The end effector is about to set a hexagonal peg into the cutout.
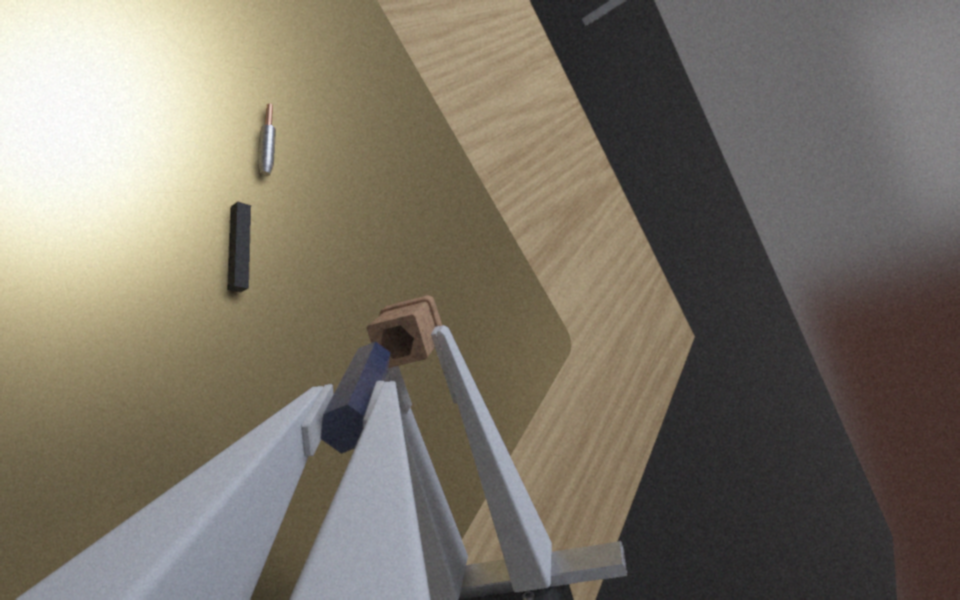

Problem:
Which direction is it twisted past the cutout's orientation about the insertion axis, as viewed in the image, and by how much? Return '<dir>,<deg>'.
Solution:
counterclockwise,5.0
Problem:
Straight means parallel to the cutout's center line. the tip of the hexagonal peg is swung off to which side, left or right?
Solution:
left
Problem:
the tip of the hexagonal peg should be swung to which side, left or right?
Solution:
right
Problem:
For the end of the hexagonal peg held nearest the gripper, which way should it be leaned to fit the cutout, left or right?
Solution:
left
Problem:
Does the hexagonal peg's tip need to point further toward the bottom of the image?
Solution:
No
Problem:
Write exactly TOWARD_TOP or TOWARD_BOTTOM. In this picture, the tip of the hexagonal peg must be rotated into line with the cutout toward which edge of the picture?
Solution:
TOWARD_TOP
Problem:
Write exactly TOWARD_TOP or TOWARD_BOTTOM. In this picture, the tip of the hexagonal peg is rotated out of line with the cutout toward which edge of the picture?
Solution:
TOWARD_BOTTOM
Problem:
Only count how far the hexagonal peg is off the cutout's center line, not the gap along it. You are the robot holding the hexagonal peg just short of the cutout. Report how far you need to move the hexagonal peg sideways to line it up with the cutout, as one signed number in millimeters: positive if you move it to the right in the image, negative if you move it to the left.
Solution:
+4.8 mm
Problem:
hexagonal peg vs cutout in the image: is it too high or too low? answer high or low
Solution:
low
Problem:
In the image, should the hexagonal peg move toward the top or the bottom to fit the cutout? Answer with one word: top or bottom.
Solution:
top
